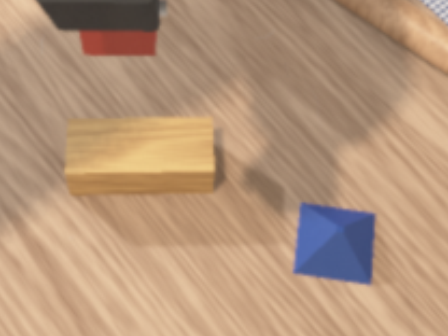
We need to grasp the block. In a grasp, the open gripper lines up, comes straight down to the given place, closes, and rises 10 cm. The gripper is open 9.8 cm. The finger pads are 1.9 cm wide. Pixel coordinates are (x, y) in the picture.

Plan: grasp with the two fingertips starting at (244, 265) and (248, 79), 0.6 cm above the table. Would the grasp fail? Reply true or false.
true
